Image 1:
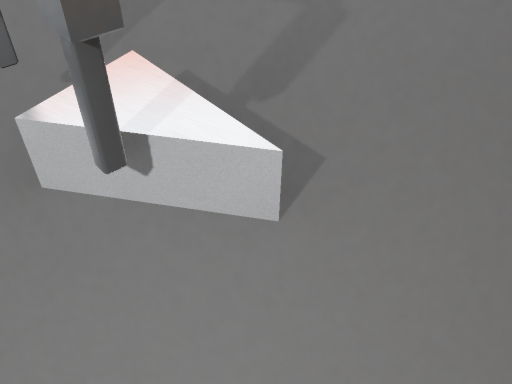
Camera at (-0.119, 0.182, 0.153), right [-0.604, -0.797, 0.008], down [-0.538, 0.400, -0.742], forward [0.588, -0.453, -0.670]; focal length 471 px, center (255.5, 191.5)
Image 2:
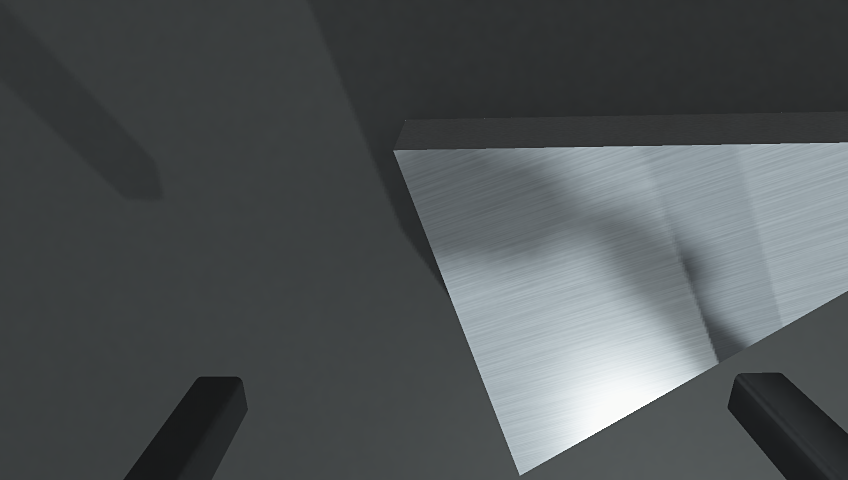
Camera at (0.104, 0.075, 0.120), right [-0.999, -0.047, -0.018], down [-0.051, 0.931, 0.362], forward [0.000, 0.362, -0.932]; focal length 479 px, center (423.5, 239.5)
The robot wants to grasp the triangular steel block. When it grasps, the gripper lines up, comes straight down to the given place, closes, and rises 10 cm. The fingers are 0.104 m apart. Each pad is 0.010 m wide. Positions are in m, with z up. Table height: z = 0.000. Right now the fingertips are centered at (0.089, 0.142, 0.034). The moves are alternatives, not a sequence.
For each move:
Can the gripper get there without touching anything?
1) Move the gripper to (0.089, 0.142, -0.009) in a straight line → No.
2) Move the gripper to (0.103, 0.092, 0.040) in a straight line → No.
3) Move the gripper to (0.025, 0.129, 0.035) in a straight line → No.
